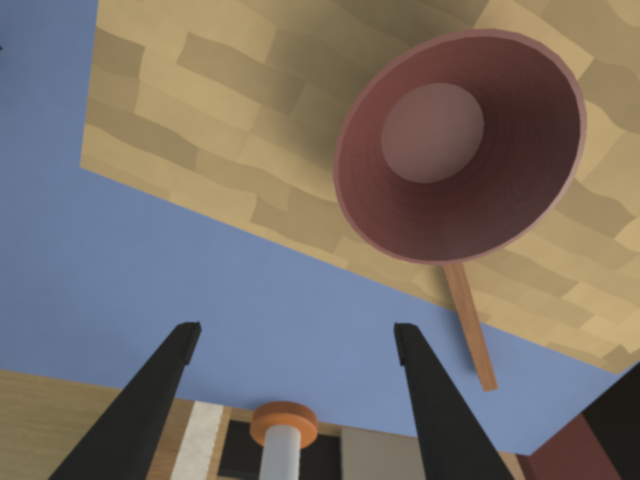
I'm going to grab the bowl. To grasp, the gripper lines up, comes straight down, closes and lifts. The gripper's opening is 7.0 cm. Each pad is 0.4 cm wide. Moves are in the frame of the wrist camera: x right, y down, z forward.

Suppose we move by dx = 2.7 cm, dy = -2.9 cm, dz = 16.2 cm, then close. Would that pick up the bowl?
No.

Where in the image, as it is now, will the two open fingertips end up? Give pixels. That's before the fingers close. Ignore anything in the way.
(300, 242) and (387, 242)

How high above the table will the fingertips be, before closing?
3.8 cm

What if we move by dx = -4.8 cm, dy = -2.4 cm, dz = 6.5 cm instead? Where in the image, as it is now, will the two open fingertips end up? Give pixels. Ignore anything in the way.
(150, 252) and (280, 252)

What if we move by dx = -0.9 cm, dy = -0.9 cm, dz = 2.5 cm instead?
(197, 292) and (360, 292)
